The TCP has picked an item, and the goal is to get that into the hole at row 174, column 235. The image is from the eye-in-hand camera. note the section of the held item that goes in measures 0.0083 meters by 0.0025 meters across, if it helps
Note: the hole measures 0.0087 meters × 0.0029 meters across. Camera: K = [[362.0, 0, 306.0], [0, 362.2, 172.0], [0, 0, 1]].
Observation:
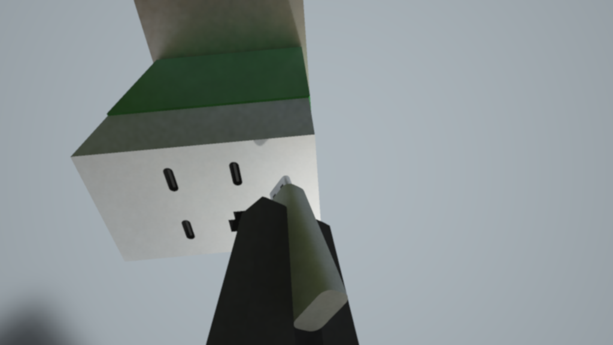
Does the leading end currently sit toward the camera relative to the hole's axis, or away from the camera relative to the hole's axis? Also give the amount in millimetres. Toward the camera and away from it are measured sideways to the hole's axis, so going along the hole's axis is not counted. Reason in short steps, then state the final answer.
Leading end at (279, 186), hole at (235, 174)
Gap along the axis ≈ 8.1 mm
Pushed straight in, it lands at (279, 170)
Its miss has a component of 7.9 px toward the camera
Scale that way ≈ 2.74 px/mm
Offset = 7.9 / 2.74 = 2.9 mm
Final answer: toward, 2.9 mm

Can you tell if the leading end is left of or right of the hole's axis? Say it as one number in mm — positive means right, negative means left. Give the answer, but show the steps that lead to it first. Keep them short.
Leading end at (279, 186), hole at (235, 174)
Gap along the axis ≈ 8.1 mm
Pushed straight in, it lands at (279, 170)
Its miss has a component of 43.1 px right
Scale that way ≈ 3.35 px/mm
Offset = 43.1 / 3.35 = 12.9 mm
Final answer: 12.9

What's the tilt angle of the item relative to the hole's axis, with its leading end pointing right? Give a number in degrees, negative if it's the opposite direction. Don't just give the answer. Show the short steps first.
Leading end at (279, 186)
30 mm back along its center line: (305, 265)
If it were straight, that would be at (278, 269)
The difference has a component of 26.0 px right
At about 4.62 px/mm, that's 26.0 / 4.62 = 5.6 mm
Its back end leans asin(5.6 / 30) = 11° that way, so its leading end points left
Final answer: -11

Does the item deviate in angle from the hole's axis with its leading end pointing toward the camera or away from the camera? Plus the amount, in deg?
away, 2 degrees

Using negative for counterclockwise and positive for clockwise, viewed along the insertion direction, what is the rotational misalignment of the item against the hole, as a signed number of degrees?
+41°

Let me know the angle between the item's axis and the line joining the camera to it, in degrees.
37 degrees

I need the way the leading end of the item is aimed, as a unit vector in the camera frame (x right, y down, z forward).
[-0.25, -0.54, 0.81]
